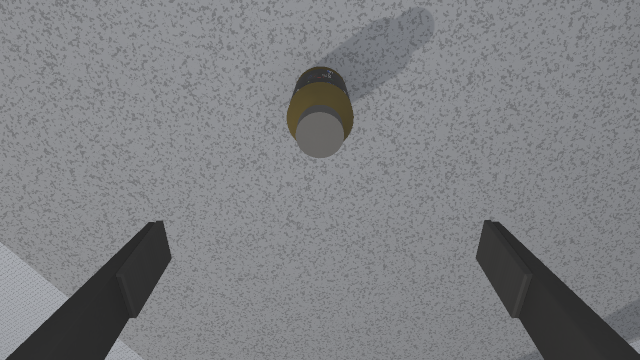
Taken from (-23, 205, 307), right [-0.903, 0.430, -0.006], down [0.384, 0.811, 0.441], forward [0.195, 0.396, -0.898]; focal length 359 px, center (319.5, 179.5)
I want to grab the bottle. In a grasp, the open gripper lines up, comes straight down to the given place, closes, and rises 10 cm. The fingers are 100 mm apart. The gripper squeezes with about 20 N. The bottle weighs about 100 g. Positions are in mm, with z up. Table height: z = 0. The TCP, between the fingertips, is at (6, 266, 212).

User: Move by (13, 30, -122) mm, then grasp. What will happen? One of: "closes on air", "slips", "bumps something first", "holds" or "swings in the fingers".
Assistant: closes on air
